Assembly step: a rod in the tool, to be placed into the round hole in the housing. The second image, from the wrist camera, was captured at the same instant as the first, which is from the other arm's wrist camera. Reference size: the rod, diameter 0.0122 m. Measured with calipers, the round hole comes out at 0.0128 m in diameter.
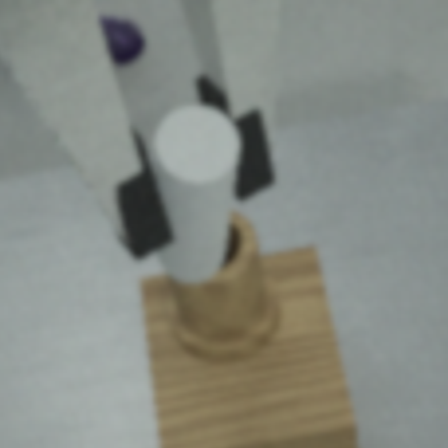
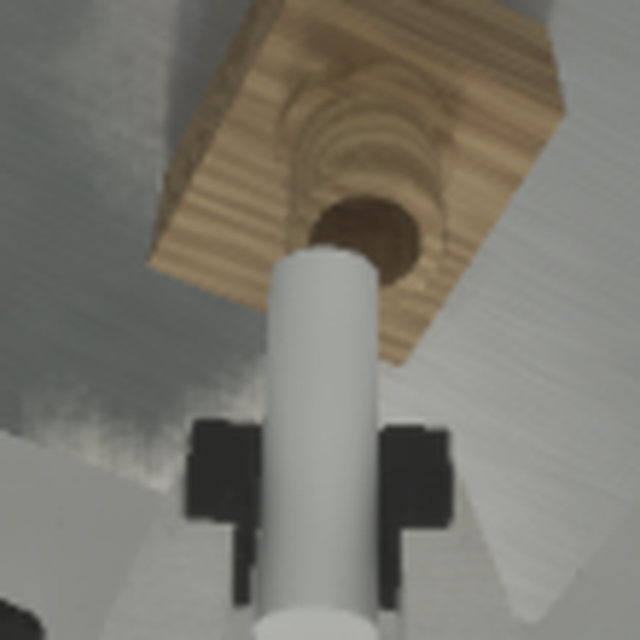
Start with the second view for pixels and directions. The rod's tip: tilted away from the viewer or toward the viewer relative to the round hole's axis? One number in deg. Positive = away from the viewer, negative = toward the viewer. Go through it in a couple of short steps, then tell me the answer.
Tip at (324, 280)
30 mm back along its center line: (318, 521)
If it were straight, that would be at (318, 457)
The difference has a component of 75.8 px away from the viewer
At about 7.41 px/mm, that's 75.8 / 7.41 = 10.2 mm
Its tail end leans asin(10.2 / 30) = 20° that way, so its tip points toward the viewer
Answer: -20
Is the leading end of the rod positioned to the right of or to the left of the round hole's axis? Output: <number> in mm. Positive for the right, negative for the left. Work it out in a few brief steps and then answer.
Tip at (324, 280), round hole at (365, 243)
Gap along the axis ≈ 3.9 mm
Pushed straight in, it lands at (325, 260)
Its miss has a component of 40.5 px to the left
Scale that way ≈ 8.86 px/mm
Offset = 40.5 / 8.86 = 4.6 mm
Answer: -4.6
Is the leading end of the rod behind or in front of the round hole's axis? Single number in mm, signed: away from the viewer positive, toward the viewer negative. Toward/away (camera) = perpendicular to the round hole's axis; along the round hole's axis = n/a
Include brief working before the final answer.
The second view: tip at (324, 280), round hole at (365, 243)
The first view: tip at (190, 251), round hole at (208, 243)
Let g be the gap along the axis, d the offset away from the second view's camera, and s the offset to the right in the second view
s ≈ -4.6 mm
In the second view it looks 4.0 mm out along the axis: 0.56 g + 0.83 d + 0.02 s = 4.0
In the first view it looks -0.5 mm out along the axis: 0.63 g - 0.72 d + 0.29 s = -0.5
Solving: g = 3.9 mm, d = 2.3 mm
Answer: 2.3
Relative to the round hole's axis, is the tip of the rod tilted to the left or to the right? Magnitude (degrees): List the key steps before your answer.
Tip at (324, 280)
30 mm back along its center line: (318, 521)
If it were straight, that would be at (318, 457)
The difference has a component of 0.8 px to the left
At about 10.07 px/mm, that's 0.8 / 10.07 = 0.1 mm
Its tail end leans asin(0.1 / 30) = 0° that way
Answer: 0°
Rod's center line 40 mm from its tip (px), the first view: (197, 150)
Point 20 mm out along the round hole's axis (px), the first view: (190, 170)
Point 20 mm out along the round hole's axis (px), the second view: (366, 352)
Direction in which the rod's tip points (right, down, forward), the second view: [0.03, -0.78, 0.62]
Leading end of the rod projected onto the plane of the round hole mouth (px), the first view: (194, 264)
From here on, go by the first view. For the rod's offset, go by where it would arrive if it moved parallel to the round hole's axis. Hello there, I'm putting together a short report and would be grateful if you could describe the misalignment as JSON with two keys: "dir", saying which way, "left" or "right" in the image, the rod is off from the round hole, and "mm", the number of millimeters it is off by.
{"dir": "left", "mm": 3.4}
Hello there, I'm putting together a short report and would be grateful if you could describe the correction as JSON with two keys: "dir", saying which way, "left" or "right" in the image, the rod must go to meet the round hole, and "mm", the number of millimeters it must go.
{"dir": "right", "mm": 3.4}
